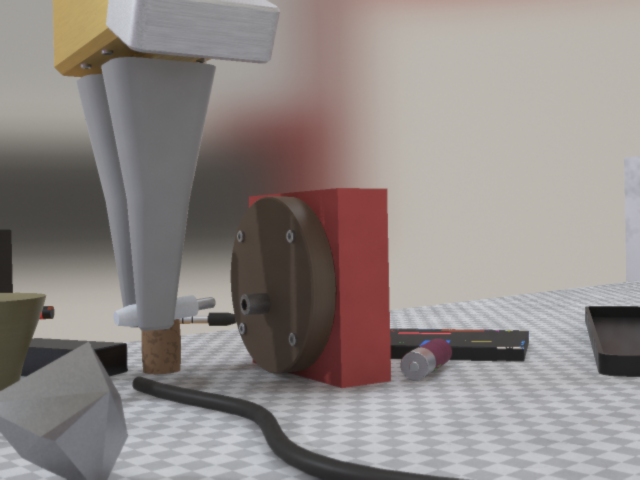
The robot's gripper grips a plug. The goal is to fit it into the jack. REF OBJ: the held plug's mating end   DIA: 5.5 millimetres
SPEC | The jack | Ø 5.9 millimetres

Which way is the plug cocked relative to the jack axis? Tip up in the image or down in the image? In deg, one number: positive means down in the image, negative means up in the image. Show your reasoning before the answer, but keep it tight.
Tip at (213, 302)
50 mm back along its center line: (117, 318)
If it were straight, that would be at (113, 309)
The difference has a component of 9.5 px down in the image
At about 2.18 px/mm, that's 9.5 / 2.18 = 4.4 mm
Its tail end leans asin(4.4 / 50) = 5° that way, so its tip points up in the image
Final answer: -5

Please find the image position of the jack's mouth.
(244, 304)

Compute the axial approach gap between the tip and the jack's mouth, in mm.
16.6

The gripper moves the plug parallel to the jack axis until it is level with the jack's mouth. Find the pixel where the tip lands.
(244, 299)
